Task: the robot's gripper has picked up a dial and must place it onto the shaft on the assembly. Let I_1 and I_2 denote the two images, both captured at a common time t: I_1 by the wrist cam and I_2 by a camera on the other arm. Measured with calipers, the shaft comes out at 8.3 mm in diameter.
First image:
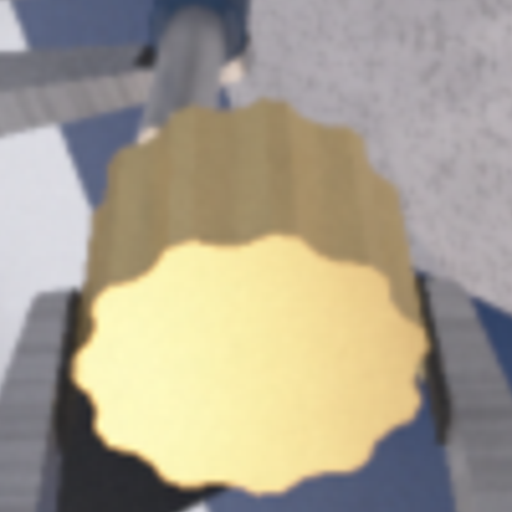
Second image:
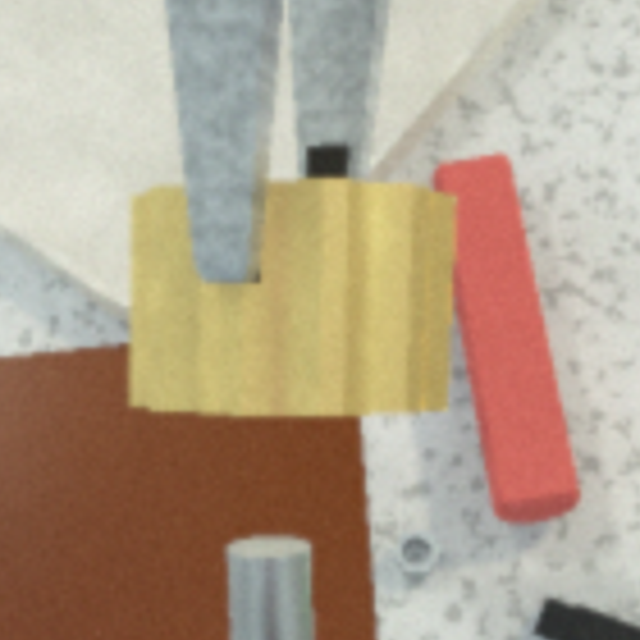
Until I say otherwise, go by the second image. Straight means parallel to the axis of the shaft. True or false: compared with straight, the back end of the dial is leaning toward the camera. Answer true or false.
false
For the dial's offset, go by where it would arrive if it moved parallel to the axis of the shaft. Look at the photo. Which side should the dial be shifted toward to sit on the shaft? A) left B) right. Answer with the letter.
A
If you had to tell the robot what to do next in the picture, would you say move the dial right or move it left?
I'd say move it left.
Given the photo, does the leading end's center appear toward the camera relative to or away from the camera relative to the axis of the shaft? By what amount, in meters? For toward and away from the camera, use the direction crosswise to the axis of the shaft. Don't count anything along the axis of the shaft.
away, 0.0093 m
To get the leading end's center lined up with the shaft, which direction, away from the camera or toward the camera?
toward
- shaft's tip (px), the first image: x=171, y=154
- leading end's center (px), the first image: x=246, y=225
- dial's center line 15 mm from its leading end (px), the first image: x=249, y=326
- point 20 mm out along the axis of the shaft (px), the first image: x=146, y=270
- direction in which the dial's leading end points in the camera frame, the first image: [0.00, -0.51, 0.86]
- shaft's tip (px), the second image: x=268, y=546
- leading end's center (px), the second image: x=288, y=406
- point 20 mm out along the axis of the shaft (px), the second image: x=261, y=344
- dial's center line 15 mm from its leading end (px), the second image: x=290, y=259
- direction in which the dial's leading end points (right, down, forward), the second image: [-0.01, 0.99, 0.16]
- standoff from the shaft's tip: 0.0126 m
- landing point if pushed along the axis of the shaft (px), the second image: x=291, y=524
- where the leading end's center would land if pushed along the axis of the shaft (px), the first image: x=254, y=155
